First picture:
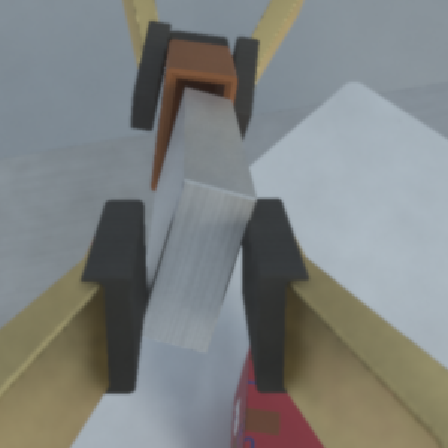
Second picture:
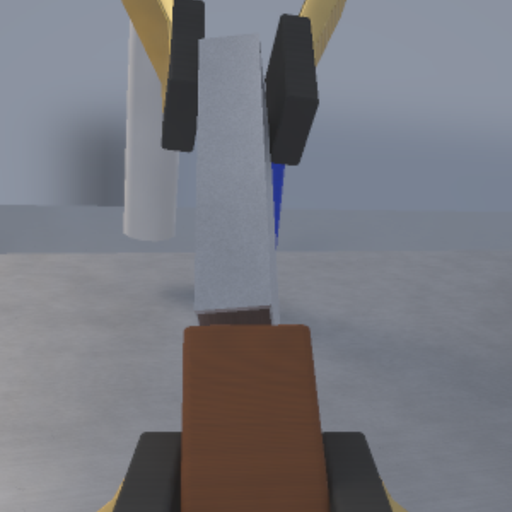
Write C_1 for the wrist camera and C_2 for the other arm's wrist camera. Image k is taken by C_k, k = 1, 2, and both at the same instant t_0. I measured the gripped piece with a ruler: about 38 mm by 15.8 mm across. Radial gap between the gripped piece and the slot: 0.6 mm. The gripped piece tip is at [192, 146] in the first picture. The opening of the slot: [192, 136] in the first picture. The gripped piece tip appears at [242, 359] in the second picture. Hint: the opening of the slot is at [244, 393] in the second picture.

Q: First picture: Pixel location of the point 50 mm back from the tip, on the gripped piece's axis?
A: [193, 201]

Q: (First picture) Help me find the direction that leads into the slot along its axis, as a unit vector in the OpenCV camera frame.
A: [0.02, -0.36, 0.93]

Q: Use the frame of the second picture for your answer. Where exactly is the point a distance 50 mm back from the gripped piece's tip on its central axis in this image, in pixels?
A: [239, 194]

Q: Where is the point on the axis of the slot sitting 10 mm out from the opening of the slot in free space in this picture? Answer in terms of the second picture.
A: [242, 357]

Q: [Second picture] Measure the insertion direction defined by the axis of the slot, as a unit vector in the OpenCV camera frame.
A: [0.04, 0.80, -0.60]

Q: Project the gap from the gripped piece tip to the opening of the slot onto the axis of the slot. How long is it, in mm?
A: 9.2 mm

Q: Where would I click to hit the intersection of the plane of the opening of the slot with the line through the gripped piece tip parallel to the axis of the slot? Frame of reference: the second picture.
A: [244, 393]

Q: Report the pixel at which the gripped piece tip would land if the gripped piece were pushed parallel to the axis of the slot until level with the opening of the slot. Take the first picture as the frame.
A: [192, 136]

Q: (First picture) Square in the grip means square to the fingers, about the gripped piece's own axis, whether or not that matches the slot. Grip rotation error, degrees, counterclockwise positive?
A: -17°

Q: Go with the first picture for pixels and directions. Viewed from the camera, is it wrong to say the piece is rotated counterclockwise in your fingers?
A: Yes

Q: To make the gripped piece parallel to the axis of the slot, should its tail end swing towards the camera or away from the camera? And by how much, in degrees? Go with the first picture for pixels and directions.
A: away, 5°

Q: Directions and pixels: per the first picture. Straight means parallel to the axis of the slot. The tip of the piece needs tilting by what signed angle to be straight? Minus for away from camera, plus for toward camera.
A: +5°

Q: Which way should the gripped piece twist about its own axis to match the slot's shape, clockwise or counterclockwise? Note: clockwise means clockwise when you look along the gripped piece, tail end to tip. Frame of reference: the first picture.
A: counterclockwise

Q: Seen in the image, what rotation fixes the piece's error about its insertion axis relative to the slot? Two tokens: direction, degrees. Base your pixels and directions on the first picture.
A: anticlockwise 8

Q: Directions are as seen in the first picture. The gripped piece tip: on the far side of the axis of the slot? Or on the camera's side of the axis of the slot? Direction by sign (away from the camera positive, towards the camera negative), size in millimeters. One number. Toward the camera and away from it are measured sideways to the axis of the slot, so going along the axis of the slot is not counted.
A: 0.0
